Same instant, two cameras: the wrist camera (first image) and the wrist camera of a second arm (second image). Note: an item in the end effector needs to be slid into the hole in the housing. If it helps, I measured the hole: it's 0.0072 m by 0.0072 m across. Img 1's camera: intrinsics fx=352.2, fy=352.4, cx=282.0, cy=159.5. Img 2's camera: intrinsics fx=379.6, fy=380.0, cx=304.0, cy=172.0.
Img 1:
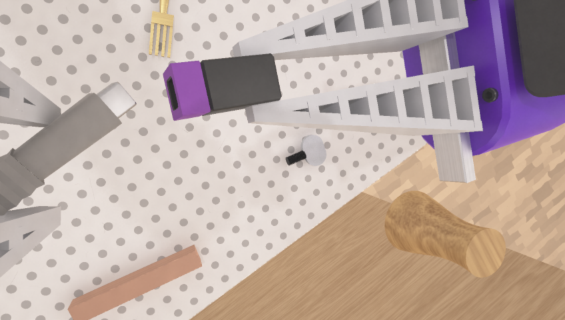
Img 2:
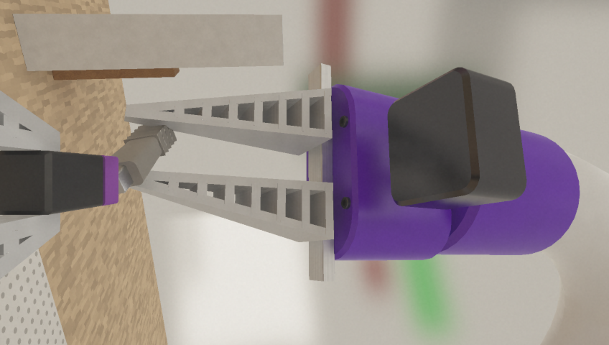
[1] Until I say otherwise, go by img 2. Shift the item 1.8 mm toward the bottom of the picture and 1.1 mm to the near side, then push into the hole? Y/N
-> No. That move goes the wrong way. Swing the item's rear end 29° toward the bottom of the picture and 3° to the far side, pivoting on its tip. Turn it 11° counterclockwise, as seen from its rear end. Shift the item 1.8 mm toward the top of the picture and 1.1 mm to the near side. Then guide it straight in.
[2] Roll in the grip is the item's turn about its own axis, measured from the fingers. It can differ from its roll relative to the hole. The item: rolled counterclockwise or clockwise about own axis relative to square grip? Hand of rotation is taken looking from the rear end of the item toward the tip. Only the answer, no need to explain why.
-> clockwise
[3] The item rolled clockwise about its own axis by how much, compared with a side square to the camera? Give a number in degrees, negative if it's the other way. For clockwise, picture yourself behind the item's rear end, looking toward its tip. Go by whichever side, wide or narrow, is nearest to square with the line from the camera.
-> -33
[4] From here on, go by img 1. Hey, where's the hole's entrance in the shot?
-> (172, 93)
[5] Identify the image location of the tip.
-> (125, 93)
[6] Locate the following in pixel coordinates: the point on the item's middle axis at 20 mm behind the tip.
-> (50, 148)
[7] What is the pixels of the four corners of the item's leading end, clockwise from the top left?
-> (112, 82), (117, 80), (137, 104), (131, 104)
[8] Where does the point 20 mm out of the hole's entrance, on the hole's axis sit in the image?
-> (82, 106)
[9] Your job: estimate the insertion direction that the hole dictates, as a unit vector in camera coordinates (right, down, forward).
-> [0.87, -0.22, 0.44]
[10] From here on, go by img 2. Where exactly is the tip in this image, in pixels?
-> (111, 185)
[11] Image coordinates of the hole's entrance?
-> (94, 180)
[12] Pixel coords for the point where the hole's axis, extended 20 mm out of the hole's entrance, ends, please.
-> (129, 178)
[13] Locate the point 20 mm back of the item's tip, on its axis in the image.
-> (138, 154)
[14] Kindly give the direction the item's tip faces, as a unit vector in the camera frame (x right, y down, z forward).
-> [-0.02, 0.49, -0.87]
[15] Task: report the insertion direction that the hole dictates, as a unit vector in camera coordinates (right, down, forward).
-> [0.00, 0.00, -1.00]
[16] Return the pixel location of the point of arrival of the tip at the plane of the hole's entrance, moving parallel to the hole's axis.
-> (90, 186)
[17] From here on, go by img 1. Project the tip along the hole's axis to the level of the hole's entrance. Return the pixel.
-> (169, 87)
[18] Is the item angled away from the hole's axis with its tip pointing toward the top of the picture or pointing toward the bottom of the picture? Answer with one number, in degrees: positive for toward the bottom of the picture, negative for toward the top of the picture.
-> -29
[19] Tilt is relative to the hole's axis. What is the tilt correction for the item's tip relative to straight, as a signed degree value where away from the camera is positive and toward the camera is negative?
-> -6°
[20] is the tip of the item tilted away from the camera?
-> yes
